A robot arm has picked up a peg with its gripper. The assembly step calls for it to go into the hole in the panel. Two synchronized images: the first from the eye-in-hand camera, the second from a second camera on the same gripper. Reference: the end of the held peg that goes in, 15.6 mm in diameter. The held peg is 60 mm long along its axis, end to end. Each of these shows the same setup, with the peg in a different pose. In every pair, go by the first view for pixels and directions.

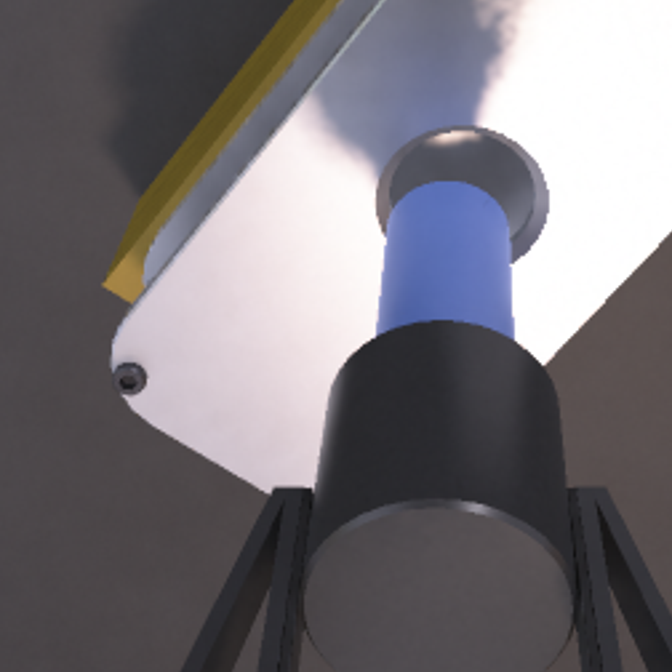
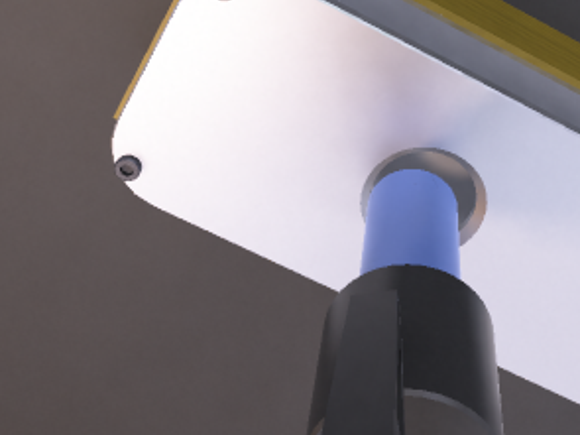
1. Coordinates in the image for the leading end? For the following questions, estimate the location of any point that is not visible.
[448, 225]

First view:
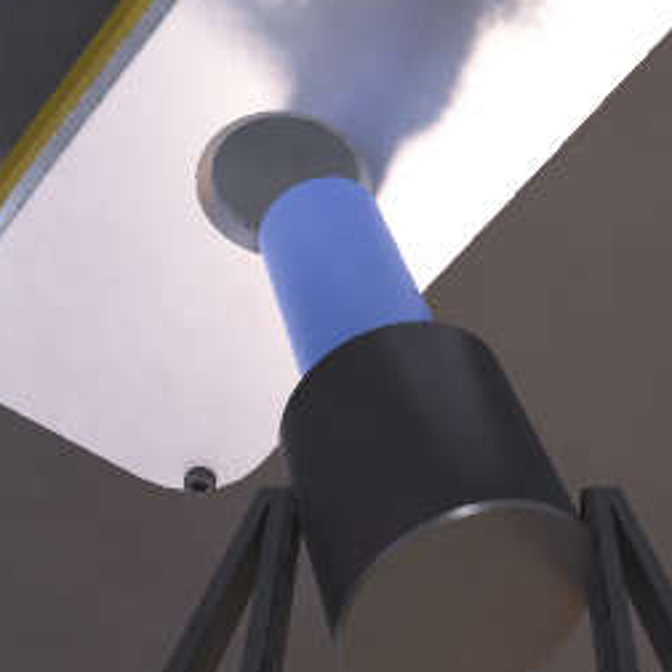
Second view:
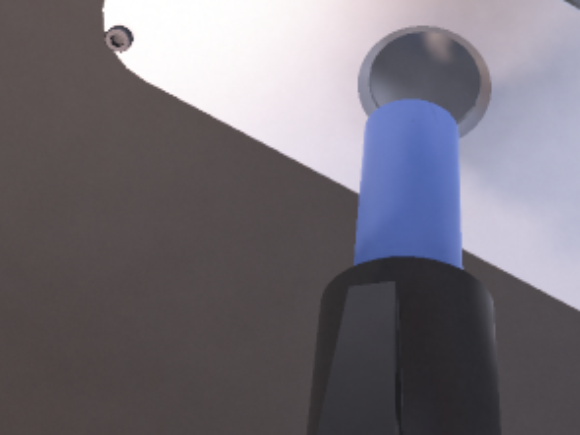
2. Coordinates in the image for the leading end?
[317, 221]
